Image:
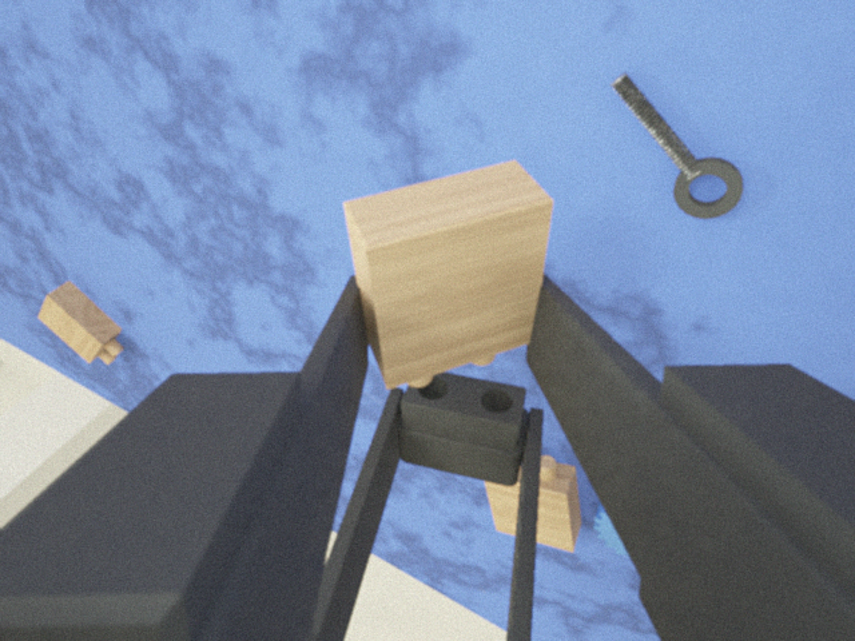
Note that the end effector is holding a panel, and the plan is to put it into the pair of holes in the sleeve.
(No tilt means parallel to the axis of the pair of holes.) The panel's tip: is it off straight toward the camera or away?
Away, by 6°.
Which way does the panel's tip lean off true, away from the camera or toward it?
Away
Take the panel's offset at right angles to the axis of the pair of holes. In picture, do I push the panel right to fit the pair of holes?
Yes
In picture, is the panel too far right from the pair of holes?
No
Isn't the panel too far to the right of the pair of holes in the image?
No
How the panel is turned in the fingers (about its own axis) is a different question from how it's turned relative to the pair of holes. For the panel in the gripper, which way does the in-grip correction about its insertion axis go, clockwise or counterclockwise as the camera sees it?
clockwise
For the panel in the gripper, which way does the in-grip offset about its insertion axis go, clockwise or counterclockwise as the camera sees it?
counterclockwise
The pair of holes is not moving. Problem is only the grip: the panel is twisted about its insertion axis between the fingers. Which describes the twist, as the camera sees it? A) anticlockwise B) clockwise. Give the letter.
A
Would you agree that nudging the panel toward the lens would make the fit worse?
No
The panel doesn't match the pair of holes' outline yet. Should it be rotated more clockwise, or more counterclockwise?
It should be rotated more clockwise.
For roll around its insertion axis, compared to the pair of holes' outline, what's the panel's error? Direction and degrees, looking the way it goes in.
Counterclockwise 36°
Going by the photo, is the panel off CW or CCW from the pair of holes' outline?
It's off 36° CCW.
